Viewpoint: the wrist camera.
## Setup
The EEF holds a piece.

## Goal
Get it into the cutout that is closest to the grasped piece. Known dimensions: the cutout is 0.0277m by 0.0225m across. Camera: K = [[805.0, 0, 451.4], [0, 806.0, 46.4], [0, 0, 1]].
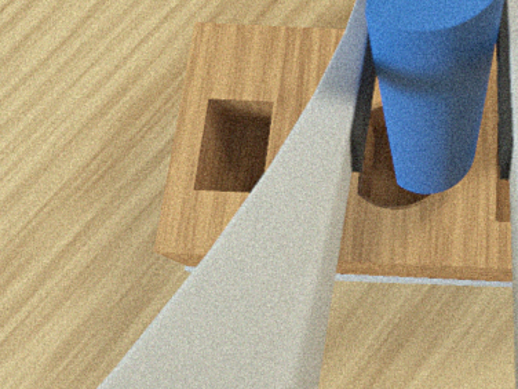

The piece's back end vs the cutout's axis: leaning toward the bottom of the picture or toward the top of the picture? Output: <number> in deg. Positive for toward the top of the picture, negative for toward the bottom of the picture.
0

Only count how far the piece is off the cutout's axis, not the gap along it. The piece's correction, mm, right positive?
-8 mm

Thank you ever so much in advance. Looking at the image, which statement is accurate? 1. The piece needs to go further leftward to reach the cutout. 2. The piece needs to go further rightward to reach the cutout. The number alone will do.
1

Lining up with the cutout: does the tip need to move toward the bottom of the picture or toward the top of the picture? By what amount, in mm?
0 mm

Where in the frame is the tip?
(427, 146)

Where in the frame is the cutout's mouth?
(397, 152)

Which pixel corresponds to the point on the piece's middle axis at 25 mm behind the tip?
(426, 116)

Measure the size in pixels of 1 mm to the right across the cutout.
3.8

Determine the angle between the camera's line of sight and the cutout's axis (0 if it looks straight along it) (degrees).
15

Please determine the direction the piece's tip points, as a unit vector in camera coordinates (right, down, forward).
[-0.02, 0.38, 0.93]

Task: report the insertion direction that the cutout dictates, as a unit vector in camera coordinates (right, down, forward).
[-0.02, 0.38, 0.93]

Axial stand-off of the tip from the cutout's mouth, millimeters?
Can't tell exactly when looking along the axis: about 0 to 12 mm. A side view would help.

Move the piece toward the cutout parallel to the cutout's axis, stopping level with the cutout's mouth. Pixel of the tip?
(427, 153)

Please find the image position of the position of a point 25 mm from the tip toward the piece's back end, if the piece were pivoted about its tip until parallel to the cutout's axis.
(426, 117)

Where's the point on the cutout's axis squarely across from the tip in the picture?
(396, 145)
